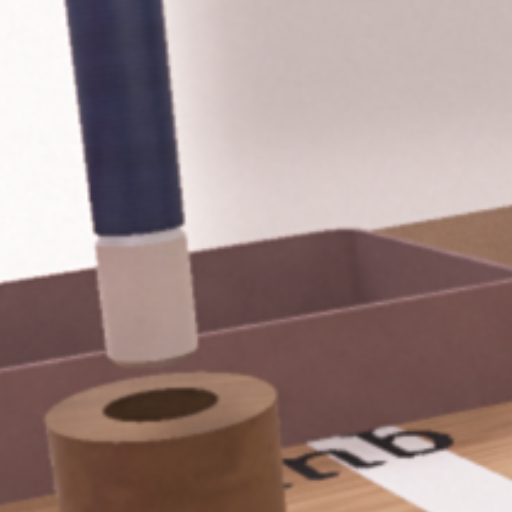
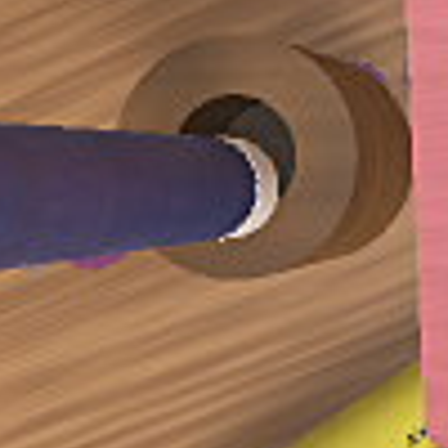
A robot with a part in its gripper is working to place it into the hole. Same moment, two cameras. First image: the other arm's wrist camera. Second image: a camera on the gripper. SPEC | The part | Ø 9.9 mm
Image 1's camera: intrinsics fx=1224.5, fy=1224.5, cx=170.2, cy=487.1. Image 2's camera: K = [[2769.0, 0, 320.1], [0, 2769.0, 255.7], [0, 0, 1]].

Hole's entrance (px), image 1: [160, 404]
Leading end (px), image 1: [153, 358]
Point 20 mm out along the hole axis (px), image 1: [138, 217]
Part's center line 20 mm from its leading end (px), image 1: [132, 171]
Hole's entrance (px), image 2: [234, 156]
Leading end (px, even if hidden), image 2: [231, 187]
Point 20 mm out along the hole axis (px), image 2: [200, 155]
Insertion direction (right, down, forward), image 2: [0.13, -0.03, 0.99]
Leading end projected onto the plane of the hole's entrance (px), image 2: [238, 187]
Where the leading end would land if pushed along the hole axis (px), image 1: [158, 396]

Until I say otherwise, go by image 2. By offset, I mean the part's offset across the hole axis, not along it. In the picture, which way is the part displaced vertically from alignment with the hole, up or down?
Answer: Down

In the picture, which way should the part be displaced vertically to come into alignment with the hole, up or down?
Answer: Up
